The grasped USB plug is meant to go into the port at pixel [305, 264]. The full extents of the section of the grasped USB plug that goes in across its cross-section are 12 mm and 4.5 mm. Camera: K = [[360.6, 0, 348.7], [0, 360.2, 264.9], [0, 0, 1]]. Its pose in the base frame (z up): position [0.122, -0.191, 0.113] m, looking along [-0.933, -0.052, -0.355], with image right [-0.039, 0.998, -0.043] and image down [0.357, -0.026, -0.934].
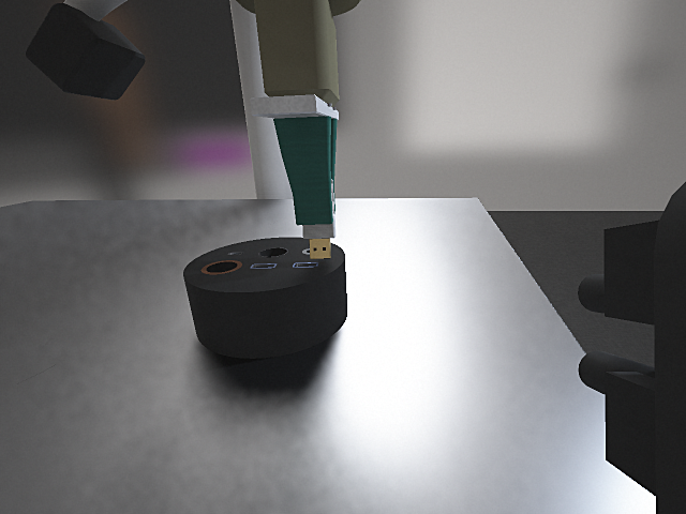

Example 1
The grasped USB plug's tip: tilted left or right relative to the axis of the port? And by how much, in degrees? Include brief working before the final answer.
Tip at (320, 258)
10 mm back along its center line: (319, 241)
If it were straight, that would be at (319, 242)
The difference has a component of 0.7 px right
At about 1.71 px/mm, that's 0.7 / 1.71 = 0.4 mm
Its top leans asin(0.4 / 10) = 2° that way, so its tip points left
=> Left, 2 degrees
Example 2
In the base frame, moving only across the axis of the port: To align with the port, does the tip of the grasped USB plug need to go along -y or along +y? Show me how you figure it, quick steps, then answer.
Move right ≈ -9.1 mm, along [-0.16, 0.99, 0.00]
Move farther from the camera ≈ -3.0 mm, along [-0.99, -0.16, 0.00]
y: -9.1 × 0.99 + -3.0 × -0.16 = -8.5 mm
=> -y
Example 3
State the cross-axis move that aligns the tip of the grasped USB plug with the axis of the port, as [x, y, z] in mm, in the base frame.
[4.4, -8.5, 0.0]
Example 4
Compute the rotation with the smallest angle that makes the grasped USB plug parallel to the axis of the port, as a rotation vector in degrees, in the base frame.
[0, 13, 0]
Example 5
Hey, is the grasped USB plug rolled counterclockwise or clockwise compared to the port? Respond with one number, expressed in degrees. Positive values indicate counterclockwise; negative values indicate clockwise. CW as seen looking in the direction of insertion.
0
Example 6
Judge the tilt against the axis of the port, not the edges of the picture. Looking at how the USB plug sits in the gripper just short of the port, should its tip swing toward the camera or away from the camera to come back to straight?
Its tip should swing 13° away from the camera.
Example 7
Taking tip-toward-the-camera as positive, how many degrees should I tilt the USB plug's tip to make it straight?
-13 degrees
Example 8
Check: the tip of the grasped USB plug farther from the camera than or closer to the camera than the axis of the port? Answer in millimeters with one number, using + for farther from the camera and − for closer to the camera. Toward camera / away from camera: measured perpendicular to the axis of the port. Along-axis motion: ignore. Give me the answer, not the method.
+3.0
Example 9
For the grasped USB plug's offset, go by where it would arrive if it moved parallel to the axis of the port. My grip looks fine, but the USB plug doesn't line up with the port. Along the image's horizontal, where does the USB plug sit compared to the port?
To the right of it.
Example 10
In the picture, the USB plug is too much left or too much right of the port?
Too much right
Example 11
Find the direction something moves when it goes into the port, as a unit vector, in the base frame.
[0.00, 0.00, -1.00]
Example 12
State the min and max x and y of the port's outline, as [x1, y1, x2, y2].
[294, 263, 316, 266]
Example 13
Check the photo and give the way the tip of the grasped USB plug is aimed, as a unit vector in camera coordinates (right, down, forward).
[0.03, 0.99, 0.13]
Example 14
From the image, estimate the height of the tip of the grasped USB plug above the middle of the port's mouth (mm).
2.2 mm
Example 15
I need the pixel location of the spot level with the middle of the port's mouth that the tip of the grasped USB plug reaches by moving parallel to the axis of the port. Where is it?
(320, 261)
